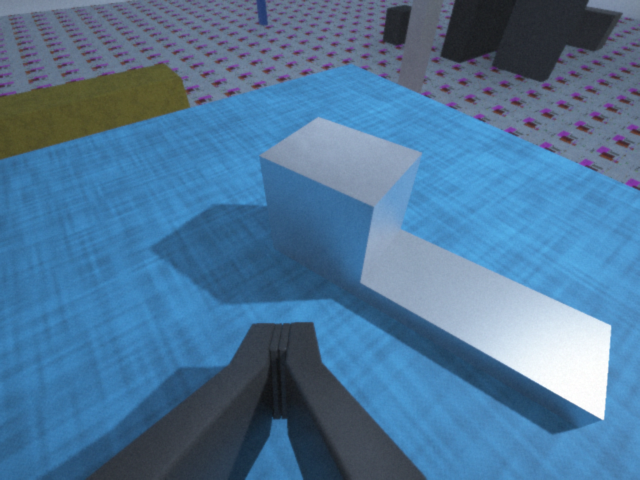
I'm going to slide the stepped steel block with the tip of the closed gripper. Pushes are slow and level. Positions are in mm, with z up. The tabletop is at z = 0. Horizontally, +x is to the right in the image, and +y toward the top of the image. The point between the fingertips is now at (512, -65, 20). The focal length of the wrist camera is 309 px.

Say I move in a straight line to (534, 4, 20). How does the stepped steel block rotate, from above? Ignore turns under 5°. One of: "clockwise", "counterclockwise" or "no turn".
clockwise

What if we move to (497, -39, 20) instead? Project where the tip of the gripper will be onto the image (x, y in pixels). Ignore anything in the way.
(251, 288)

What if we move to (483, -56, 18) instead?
(205, 330)
